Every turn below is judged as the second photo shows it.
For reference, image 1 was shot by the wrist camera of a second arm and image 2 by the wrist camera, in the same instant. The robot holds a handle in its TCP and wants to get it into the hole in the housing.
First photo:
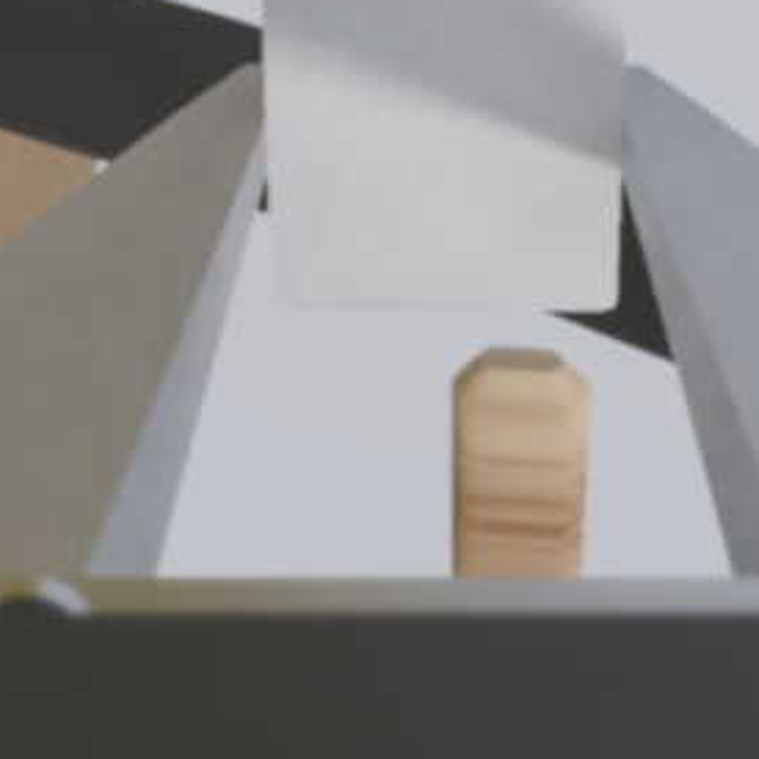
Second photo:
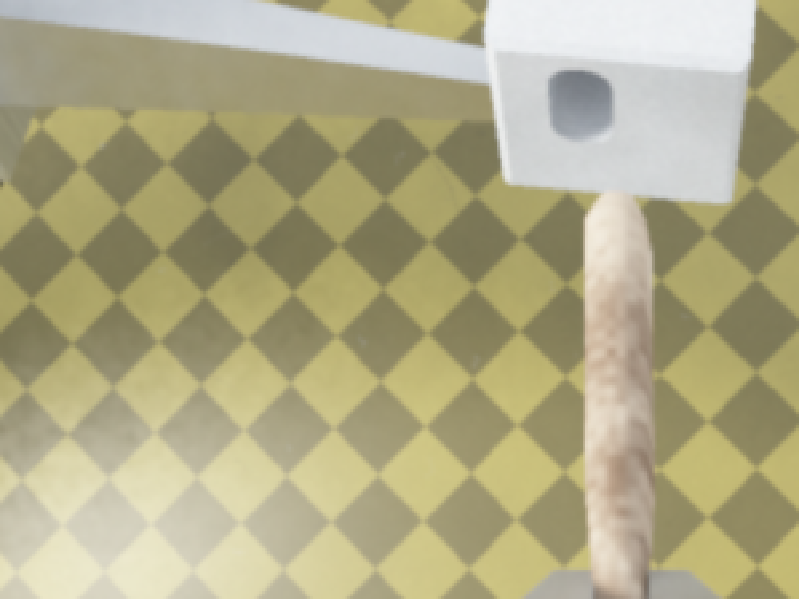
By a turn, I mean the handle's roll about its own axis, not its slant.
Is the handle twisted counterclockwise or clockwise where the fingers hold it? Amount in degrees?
Counterclockwise, 6°
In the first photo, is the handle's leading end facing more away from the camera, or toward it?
Toward
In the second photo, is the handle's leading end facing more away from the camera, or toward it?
Away
